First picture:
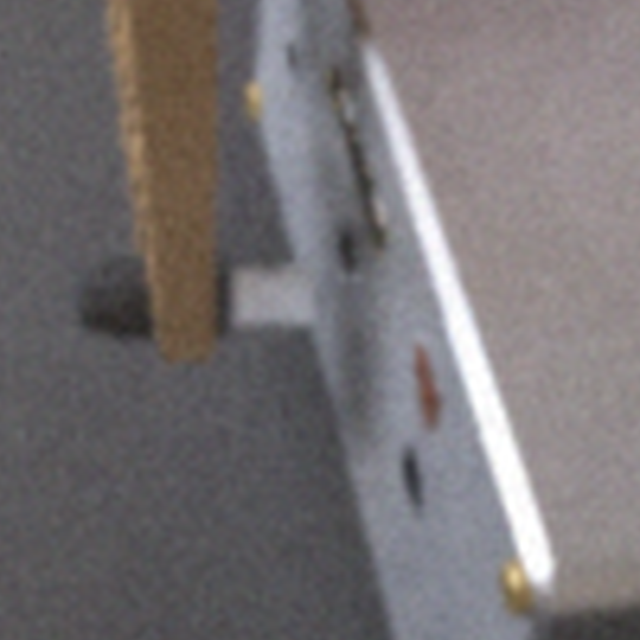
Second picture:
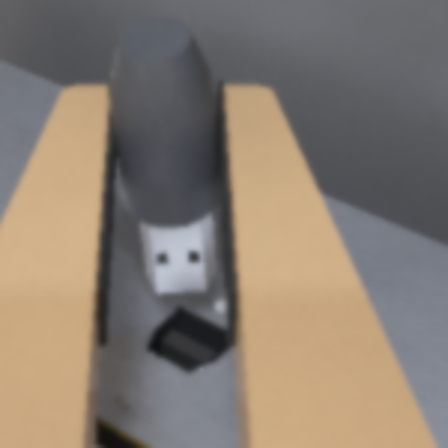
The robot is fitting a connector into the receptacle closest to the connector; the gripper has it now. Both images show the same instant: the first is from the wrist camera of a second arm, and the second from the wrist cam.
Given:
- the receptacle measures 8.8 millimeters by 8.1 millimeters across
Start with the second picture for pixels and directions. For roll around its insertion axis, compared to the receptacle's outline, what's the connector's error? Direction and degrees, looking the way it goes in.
Counterclockwise 38°
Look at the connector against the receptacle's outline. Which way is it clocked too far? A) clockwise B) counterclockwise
B
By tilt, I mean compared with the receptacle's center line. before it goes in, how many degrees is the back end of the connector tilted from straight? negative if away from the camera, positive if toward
+4°
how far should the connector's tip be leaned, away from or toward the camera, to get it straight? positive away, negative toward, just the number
-4°
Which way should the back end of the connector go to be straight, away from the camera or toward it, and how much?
Away from the camera, 4 degrees.
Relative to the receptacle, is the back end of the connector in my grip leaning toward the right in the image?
No
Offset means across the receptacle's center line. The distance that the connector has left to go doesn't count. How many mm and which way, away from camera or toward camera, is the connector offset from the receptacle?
5 mm away from the camera.
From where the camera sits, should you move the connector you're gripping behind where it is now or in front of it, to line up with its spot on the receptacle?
In front
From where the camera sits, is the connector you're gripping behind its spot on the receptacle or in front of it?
Behind
